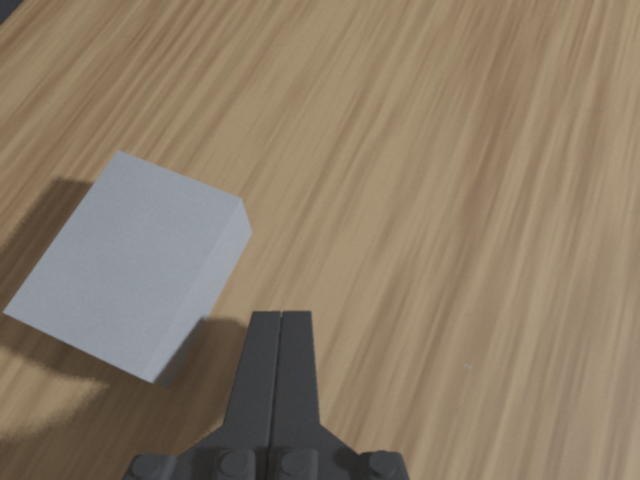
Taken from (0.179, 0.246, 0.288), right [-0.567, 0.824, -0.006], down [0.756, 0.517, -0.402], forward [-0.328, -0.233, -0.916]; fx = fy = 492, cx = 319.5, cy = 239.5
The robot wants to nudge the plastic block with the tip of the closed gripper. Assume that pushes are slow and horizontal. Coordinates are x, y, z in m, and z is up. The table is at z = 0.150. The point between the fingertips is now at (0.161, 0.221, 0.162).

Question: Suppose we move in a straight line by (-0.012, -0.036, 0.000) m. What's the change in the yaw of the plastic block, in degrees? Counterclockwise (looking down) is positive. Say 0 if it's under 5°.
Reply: 14

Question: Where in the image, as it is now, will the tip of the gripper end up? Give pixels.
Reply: (207, 226)

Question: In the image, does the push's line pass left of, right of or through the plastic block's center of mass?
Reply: Right of it
